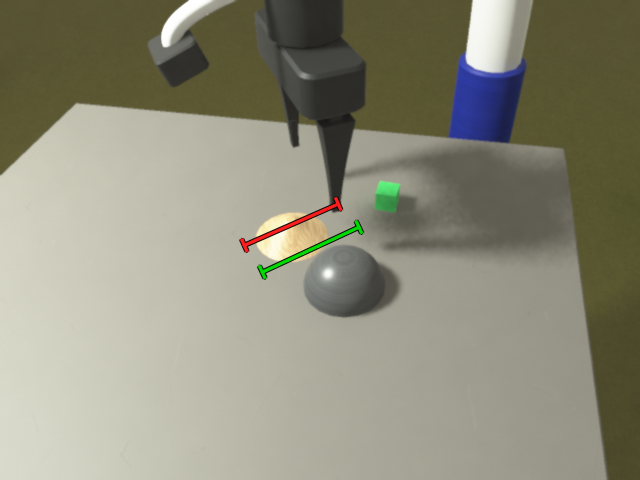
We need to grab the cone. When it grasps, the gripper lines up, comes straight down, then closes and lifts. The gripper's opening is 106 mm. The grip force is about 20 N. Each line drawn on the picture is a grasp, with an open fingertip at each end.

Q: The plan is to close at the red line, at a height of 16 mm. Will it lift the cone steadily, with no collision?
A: No
